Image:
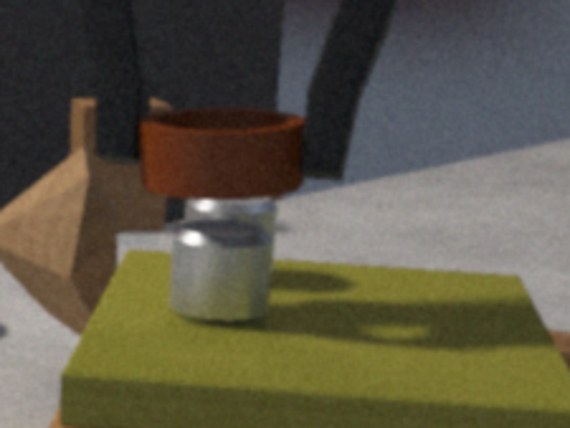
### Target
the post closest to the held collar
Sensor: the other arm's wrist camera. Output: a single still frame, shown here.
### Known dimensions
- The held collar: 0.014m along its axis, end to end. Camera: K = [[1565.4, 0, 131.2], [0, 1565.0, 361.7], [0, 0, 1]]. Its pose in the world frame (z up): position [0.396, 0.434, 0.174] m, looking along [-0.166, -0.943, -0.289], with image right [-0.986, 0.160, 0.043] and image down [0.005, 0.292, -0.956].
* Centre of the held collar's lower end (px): (221, 184)
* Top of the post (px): (223, 227)
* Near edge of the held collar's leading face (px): (220, 200)
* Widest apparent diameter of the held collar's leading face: 161 px
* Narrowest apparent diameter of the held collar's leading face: 31 px
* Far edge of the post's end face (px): (223, 219)
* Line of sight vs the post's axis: 78°
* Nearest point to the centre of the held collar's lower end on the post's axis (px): (225, 188)
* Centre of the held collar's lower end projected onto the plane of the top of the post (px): (219, 223)
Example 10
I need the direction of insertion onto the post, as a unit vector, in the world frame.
[0.00, 0.00, -1.00]
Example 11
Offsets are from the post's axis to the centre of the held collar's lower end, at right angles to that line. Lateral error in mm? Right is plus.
-0.9 mm
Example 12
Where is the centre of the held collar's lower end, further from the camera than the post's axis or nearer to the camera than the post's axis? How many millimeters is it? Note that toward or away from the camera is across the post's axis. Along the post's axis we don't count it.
Can't tell exactly from this view: somewhere between 1.0 mm further and 13.0 mm further. A closer look or another angle would help.
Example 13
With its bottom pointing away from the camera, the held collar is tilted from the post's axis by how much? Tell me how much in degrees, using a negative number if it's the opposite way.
1
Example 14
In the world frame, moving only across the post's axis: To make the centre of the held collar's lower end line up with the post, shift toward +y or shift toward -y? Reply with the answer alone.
+y
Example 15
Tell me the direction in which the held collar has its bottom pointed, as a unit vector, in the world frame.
[-0.06, 0.00, -1.00]
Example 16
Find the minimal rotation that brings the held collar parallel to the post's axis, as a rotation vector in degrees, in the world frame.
[0, -3, 0]
